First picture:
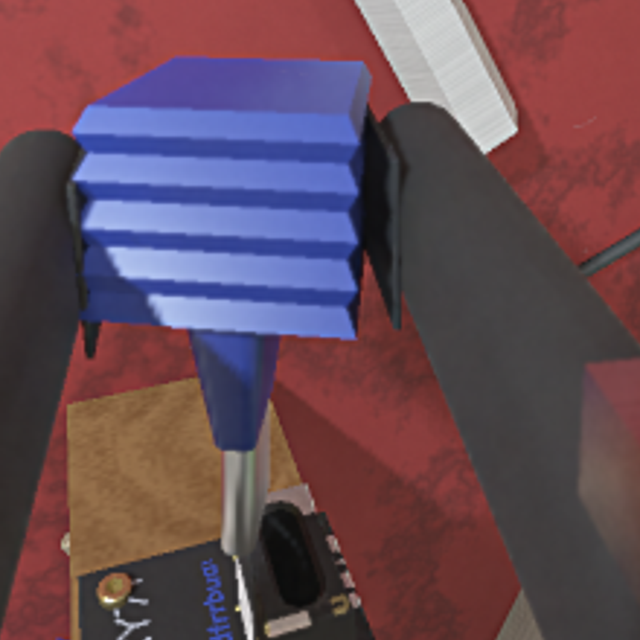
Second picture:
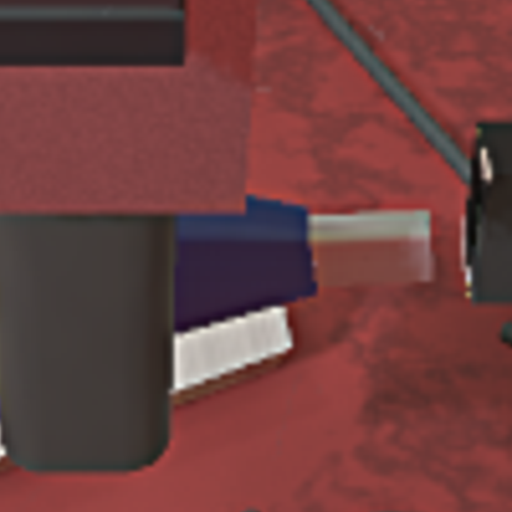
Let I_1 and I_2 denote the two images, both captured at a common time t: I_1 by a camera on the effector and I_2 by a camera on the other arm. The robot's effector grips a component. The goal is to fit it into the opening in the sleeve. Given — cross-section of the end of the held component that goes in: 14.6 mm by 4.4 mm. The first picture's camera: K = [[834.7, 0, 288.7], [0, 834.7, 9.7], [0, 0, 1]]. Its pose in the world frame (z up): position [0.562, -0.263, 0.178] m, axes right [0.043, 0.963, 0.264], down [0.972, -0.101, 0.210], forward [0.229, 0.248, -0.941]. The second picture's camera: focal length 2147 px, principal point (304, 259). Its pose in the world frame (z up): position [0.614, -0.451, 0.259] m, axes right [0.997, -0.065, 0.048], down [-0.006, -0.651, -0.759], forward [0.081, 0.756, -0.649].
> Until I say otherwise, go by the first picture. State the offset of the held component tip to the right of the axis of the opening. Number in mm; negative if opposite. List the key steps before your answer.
Tip at (245, 518), opening at (288, 550)
Gap along the axis ≈ 5.9 mm
Pushed straight in, it lands at (248, 555)
Its miss has a component of 41.0 px to the left
Scale that way ≈ 7.52 px/mm
Offset = 41.0 / 7.52 = 5.5 mm
Answer: -5.5

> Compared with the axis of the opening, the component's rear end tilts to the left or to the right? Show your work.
Tip at (245, 518)
50 mm back along its center line: (246, 145)
If it were straight, that would be at (222, 164)
The difference has a component of 24.0 px to the right
At about 8.24 px/mm, that's 24.0 / 8.24 = 2.9 mm
Its rear end leans asin(2.9 / 50) = 3° that way, so its tip points to the left
Answer: right

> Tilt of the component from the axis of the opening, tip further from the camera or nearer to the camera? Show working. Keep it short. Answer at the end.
If it were straight, the component would be seen about 46° from end-on
It's seen about 53° from end-on
Its rear end leans 53 - 46 = 7° further from the camera, so its tip points nearer to the camera
Answer: nearer

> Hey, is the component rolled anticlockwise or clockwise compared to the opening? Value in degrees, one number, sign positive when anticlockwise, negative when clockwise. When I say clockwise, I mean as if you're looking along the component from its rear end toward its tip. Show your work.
Across its tip, its midline runs from (230, 516) to (261, 519)
Matched to the opening, that would run from (230, 520) to (261, 515)
So it's rolled about 23° clockwise
Answer: -23

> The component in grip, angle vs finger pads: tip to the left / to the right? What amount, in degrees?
3° left

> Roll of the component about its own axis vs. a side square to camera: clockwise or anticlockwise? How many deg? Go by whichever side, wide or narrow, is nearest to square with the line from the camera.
10° clockwise

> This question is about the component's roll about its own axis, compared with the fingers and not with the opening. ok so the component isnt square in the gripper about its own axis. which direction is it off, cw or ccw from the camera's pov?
cw
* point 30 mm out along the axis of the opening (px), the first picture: (278, 353)
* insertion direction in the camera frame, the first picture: [0.04, 0.97, 0.23]
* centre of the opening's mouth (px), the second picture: (473, 213)
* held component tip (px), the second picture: (431, 246)
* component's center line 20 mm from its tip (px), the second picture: (272, 253)
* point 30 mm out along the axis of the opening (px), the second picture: (237, 214)
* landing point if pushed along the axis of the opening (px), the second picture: (477, 246)

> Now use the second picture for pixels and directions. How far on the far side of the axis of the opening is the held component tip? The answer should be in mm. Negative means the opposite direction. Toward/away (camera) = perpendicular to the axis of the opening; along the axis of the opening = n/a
-3.5

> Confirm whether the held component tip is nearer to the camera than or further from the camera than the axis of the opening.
nearer

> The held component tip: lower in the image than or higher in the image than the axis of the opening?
lower
